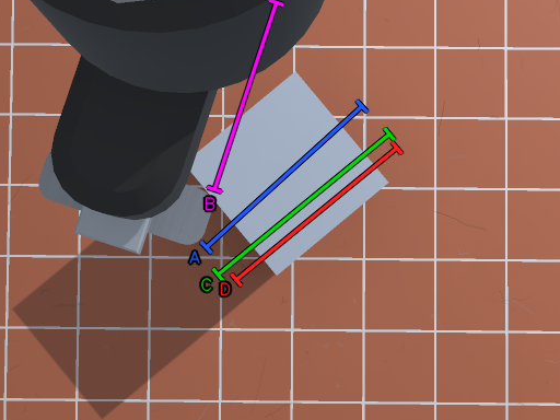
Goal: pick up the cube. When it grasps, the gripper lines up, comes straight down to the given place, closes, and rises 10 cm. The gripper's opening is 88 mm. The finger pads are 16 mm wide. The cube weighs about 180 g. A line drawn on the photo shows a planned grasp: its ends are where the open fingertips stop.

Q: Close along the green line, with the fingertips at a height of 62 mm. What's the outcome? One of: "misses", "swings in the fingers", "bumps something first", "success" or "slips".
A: misses
